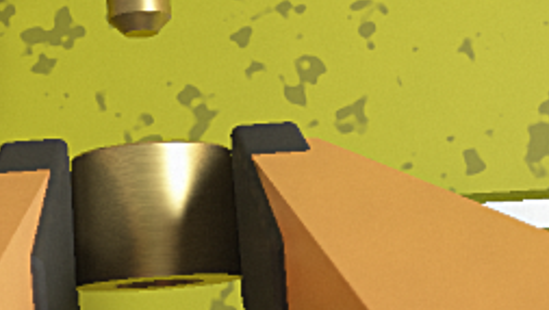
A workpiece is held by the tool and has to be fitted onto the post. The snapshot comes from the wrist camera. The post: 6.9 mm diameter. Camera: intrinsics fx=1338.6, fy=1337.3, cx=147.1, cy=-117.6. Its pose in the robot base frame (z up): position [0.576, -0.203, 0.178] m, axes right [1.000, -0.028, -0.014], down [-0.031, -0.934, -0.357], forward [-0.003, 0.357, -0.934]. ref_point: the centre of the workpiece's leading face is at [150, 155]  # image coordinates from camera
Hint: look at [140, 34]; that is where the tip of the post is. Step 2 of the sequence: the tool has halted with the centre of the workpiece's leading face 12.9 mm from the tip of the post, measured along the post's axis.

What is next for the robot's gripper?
It's lined up and straight, so push it straight on.
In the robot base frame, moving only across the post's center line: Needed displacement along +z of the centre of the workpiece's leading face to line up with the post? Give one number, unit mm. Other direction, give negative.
0
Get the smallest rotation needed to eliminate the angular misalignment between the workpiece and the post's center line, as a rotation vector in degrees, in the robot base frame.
[0, 0, 0]
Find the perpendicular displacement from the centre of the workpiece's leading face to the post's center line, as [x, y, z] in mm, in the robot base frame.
[-0.1, 0.0, -0.2]
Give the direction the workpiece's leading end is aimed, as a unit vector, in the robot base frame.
[-0.04, 1.00, 0.00]
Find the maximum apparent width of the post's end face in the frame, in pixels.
33 px
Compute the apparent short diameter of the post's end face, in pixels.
8 px
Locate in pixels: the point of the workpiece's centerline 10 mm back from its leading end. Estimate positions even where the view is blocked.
[157, 254]
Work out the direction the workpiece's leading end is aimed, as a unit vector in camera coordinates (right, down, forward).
[-0.07, -0.93, 0.36]
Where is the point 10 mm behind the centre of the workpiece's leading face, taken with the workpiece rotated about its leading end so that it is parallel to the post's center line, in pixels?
[157, 254]
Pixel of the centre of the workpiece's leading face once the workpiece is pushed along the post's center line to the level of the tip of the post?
[142, 33]
